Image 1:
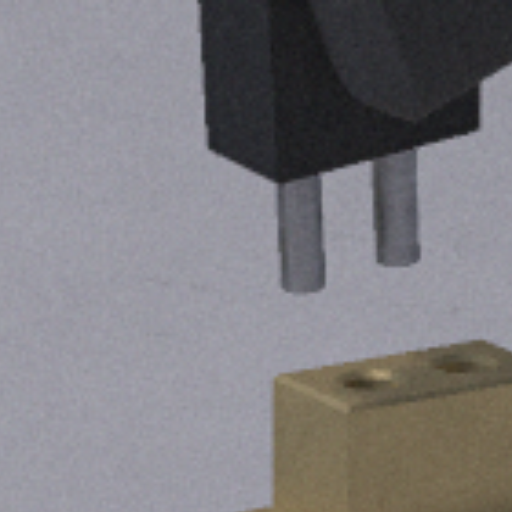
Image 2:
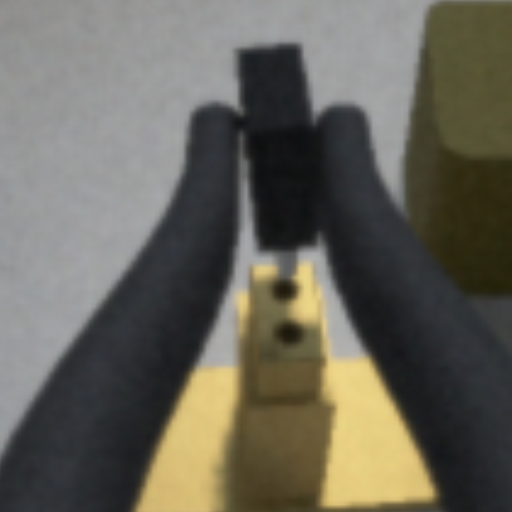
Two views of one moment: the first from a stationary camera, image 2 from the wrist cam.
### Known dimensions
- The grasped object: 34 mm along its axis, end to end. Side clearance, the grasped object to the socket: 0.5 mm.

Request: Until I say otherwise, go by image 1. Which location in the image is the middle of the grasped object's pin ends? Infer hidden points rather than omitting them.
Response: (350, 272)
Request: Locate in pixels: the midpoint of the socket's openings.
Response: (417, 371)
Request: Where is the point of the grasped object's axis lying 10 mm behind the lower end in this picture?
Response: (344, 137)
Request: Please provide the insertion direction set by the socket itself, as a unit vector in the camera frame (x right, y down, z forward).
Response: [-0.01, 0.92, 0.40]
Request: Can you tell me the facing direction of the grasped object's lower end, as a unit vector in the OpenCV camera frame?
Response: [0.04, 0.87, 0.49]
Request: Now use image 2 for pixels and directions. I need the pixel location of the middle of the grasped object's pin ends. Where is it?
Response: (284, 251)
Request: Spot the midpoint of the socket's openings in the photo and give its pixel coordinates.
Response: (287, 311)
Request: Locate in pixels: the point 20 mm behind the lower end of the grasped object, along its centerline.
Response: (278, 159)
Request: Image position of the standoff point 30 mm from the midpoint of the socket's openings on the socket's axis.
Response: (294, 192)
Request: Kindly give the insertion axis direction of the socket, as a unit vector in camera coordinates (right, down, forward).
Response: [-0.03, 0.67, 0.74]
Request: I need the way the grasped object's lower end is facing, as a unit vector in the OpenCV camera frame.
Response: [0.04, 0.73, 0.68]
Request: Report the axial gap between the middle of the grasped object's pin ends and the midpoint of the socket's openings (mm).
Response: 8.1
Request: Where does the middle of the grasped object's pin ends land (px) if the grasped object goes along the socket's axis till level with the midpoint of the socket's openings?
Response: (283, 280)
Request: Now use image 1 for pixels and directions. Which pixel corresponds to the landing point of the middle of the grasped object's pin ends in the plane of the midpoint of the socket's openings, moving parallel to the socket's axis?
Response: (350, 383)
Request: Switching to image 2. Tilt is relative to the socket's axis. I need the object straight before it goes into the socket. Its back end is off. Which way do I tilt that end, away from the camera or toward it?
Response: Toward the camera.
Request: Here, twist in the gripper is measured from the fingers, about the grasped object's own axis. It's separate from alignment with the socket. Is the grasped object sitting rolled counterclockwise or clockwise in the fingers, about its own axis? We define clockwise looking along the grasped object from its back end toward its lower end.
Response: Counterclockwise
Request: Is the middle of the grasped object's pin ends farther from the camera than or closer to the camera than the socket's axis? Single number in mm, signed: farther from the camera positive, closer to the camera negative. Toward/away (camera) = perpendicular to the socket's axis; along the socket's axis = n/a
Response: 5.7
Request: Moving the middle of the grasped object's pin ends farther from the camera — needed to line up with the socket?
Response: No
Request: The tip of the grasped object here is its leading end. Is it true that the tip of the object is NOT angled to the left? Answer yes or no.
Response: yes
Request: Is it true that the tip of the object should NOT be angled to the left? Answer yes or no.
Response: no
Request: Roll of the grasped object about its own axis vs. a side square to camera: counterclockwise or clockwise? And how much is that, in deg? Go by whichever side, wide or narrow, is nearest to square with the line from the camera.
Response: 4° counterclockwise
